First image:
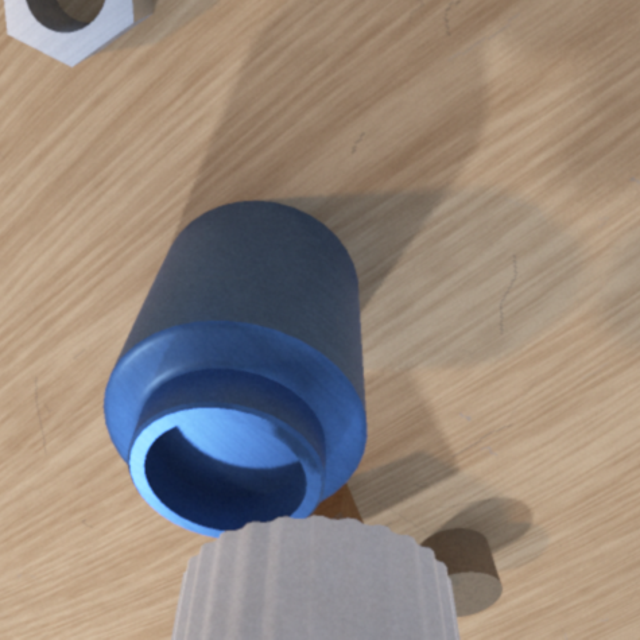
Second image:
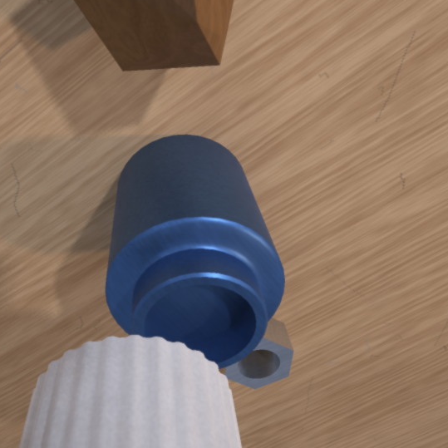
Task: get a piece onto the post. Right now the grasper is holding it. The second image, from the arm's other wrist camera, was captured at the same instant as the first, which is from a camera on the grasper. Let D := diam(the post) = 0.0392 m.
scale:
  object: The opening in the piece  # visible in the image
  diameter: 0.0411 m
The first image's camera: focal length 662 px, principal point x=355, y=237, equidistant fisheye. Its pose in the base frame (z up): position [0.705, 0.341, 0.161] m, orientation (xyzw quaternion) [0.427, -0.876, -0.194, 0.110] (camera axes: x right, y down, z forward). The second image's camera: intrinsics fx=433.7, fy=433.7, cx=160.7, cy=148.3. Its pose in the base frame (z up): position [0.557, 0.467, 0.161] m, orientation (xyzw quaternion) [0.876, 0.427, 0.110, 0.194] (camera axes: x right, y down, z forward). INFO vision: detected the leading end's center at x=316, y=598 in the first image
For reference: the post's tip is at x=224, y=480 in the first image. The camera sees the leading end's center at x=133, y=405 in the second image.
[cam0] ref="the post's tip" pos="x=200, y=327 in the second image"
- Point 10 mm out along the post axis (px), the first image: x=217, y=519
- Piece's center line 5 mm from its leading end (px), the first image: x=316, y=623
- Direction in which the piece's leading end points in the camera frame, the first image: [-0.03, -0.43, 0.90]
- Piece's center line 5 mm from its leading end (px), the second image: x=132, y=428
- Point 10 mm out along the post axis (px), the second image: x=204, y=358
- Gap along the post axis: 24.9 mm
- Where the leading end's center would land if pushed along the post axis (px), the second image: x=135, y=319
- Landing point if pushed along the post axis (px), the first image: x=318, y=494
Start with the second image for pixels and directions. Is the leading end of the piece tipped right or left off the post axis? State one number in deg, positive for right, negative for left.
0
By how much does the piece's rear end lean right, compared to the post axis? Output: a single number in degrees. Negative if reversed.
0
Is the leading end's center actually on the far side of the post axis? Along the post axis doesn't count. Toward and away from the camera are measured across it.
No
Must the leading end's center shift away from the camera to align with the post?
Yes
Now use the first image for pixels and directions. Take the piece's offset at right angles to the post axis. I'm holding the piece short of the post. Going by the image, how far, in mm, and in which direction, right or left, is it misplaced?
18.5 mm, right
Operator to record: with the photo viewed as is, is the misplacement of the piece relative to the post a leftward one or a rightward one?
Rightward
